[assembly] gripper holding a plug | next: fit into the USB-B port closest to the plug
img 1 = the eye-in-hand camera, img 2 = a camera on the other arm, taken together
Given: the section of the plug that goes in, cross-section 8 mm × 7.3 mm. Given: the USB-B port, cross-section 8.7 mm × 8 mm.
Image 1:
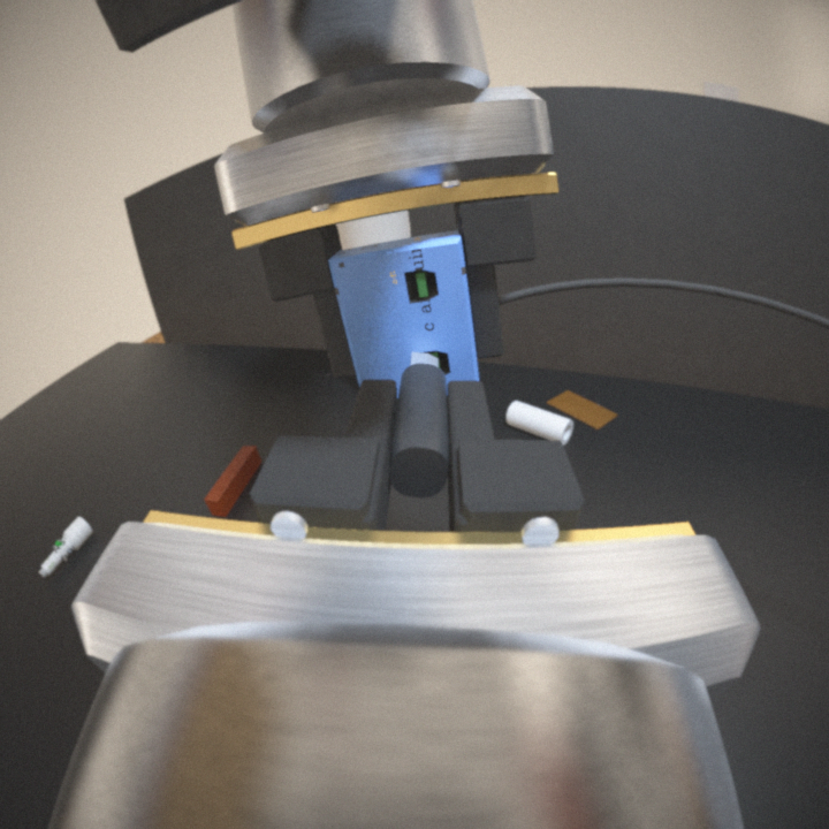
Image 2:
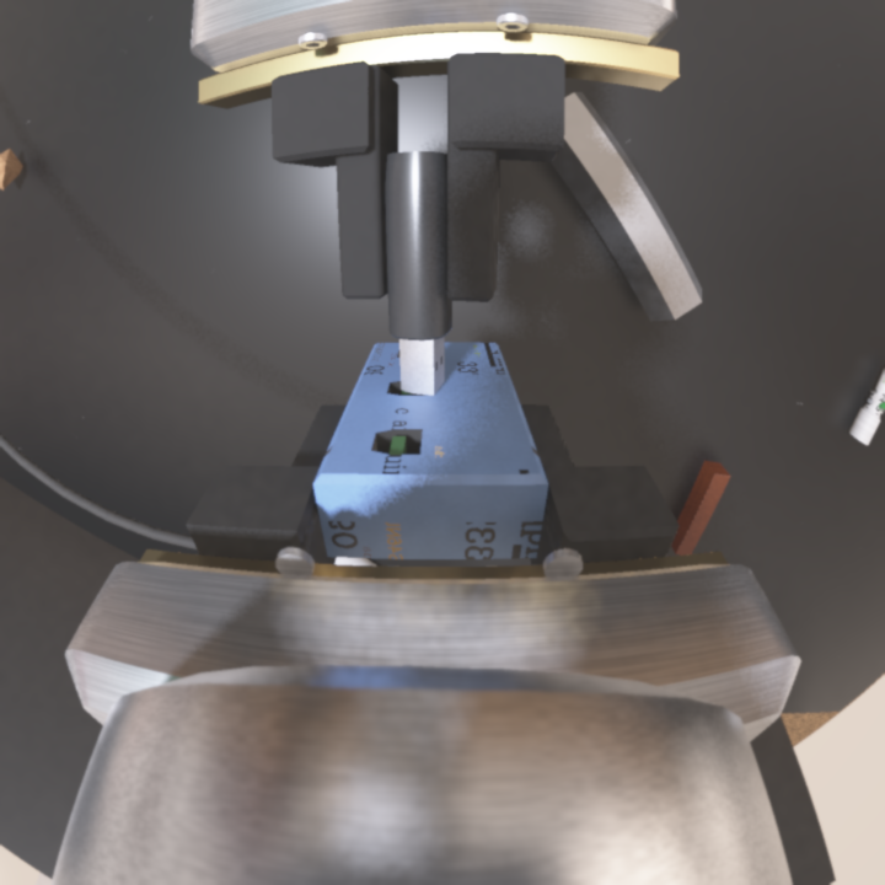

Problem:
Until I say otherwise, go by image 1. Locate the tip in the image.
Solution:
[423, 365]

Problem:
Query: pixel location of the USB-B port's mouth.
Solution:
[435, 364]

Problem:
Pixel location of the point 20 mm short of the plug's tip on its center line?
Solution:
[422, 401]

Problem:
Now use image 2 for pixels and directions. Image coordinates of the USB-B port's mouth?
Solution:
[407, 387]

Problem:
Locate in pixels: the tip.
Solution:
[422, 387]

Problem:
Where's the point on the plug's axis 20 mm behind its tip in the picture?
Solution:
[420, 292]

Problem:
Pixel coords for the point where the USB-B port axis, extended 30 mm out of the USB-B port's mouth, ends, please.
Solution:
[403, 242]

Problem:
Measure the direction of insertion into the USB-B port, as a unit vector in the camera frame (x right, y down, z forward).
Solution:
[0.00, 0.87, 0.49]

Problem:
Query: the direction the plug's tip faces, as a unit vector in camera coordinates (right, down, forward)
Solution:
[0.00, 0.87, 0.49]

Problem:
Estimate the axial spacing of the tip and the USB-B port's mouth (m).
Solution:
0.0002

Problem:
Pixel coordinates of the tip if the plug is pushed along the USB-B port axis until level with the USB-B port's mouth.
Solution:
[422, 388]

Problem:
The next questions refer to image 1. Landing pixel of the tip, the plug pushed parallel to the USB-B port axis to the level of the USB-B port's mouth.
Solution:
[423, 365]

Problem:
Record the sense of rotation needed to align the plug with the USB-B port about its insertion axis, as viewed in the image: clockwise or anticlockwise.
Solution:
anticlockwise

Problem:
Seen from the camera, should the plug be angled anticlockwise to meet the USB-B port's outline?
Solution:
Yes

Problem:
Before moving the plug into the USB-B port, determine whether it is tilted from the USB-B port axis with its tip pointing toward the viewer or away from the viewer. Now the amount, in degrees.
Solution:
0°

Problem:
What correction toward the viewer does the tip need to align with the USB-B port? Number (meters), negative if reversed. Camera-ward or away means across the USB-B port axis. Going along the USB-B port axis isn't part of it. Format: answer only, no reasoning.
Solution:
+0.0003

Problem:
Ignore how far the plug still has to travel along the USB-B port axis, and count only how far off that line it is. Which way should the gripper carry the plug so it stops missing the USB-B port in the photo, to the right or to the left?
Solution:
It should carry it to the right.

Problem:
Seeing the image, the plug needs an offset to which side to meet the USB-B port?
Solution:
The right
